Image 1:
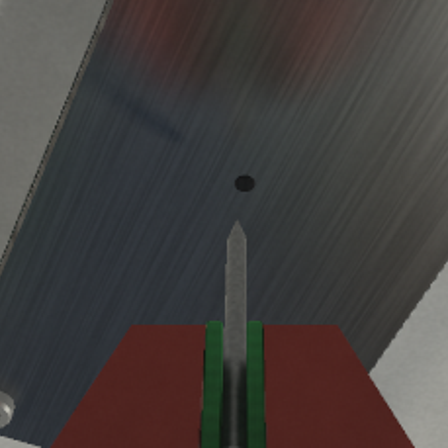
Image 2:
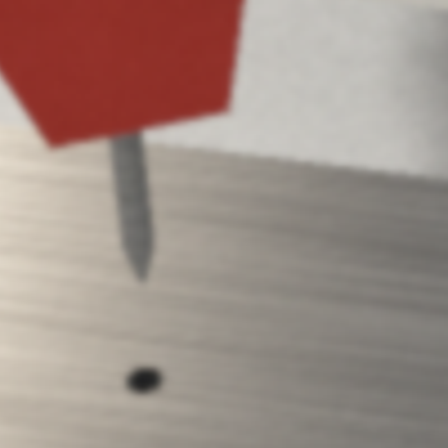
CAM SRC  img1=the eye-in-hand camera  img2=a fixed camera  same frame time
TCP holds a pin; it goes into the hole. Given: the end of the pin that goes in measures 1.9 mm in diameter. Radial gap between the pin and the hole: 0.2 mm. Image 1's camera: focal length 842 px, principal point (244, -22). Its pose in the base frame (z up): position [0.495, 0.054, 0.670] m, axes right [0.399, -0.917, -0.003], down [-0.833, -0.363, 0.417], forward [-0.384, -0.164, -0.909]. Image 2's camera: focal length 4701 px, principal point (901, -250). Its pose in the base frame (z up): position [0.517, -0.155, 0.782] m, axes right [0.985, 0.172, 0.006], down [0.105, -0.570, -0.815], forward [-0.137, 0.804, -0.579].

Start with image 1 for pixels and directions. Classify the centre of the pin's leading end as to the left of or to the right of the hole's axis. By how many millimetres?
0.7 mm left
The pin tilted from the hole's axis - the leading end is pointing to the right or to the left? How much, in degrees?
0 degrees
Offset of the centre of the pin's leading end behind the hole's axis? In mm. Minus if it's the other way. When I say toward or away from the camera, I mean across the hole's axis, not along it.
-0.6
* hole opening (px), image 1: (244, 183)
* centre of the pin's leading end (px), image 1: (237, 221)
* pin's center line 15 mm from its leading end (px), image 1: (235, 345)
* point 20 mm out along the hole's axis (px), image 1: (244, 334)
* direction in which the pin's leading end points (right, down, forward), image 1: [0.00, -0.42, 0.91]
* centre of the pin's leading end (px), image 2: (142, 283)
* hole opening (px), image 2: (144, 380)
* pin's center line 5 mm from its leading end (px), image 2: (134, 215)
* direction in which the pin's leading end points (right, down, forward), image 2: [-0.01, 0.82, 0.58]
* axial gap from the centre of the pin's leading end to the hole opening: 6.6 mm
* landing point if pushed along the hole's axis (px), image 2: (152, 369)
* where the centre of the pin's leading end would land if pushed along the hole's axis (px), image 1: (237, 179)
